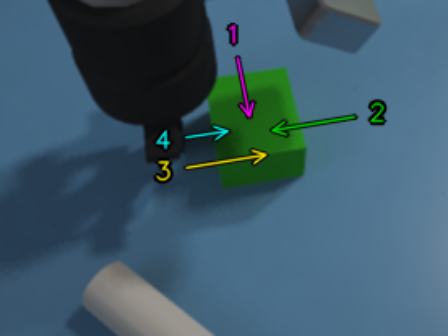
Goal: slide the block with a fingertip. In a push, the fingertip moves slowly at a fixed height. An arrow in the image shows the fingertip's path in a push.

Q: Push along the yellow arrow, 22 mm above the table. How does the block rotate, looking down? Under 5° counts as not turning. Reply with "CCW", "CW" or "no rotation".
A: CCW
